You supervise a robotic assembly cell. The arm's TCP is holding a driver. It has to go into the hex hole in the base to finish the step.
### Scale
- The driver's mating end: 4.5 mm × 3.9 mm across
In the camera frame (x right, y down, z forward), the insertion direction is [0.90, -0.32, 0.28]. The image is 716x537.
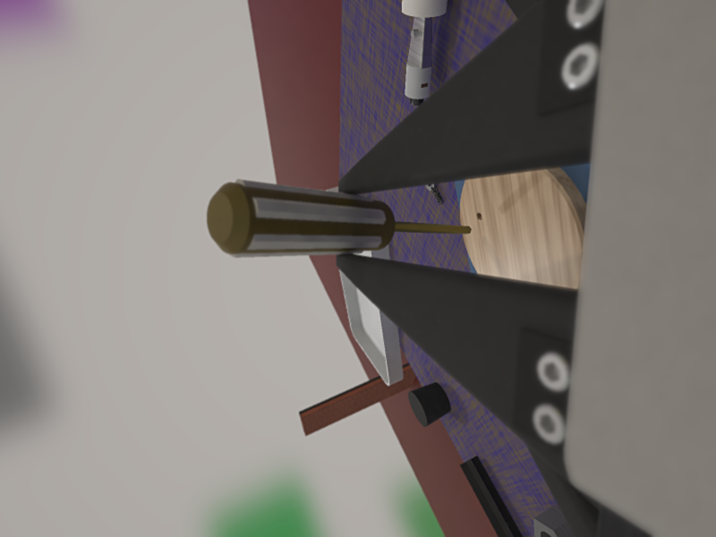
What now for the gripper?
Tilt the driver's tail end 11° toward the bottom of the picture and 33° further from the camera, pivoting on its tip. Turn it 18° anticlockwise, as seen from its tail end. Shift the driver 5 mm toward the top of the picture and 3 mm further from the camera. Then slide it straight in.
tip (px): [468, 230]
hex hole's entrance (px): [479, 216]
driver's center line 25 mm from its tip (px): [444, 229]
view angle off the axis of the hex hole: 56°
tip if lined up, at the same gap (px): [462, 222]
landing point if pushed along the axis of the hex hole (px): [485, 224]
